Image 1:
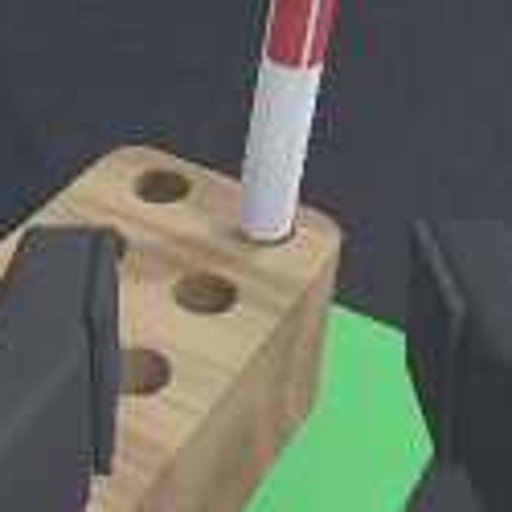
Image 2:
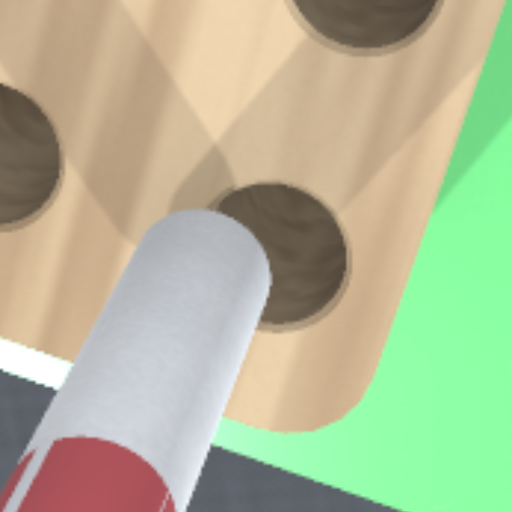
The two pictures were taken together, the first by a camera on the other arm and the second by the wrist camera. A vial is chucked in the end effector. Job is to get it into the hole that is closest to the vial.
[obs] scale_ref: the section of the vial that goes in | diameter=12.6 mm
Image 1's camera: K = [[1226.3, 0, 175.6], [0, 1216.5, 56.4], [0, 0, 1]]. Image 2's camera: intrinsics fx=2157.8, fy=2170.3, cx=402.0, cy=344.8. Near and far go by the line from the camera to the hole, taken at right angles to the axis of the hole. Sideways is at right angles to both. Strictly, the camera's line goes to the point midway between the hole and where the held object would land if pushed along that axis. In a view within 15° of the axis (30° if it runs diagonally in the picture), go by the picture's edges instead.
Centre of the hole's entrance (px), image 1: (263, 225)
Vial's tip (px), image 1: (262, 226)
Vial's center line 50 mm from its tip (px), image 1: (296, 34)
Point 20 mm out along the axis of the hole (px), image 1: (271, 154)
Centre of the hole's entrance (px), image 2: (271, 256)
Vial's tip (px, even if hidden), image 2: (203, 270)
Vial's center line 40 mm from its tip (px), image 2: (106, 479)
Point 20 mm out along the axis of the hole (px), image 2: (229, 336)
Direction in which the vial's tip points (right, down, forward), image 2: [0.10, -0.42, 0.90]
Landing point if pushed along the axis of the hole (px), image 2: (212, 255)
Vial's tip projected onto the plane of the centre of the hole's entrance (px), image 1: (260, 240)
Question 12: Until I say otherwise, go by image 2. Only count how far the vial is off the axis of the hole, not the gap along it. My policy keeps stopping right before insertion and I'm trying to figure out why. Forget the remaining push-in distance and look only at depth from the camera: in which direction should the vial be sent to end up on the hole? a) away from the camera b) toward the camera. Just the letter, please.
b
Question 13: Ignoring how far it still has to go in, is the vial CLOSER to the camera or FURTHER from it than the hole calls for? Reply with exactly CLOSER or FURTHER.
FURTHER
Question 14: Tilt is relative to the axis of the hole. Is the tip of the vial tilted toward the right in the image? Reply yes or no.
no
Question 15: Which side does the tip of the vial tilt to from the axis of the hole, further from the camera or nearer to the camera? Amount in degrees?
Nearer, 2°
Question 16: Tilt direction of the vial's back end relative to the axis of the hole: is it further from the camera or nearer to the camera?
Further
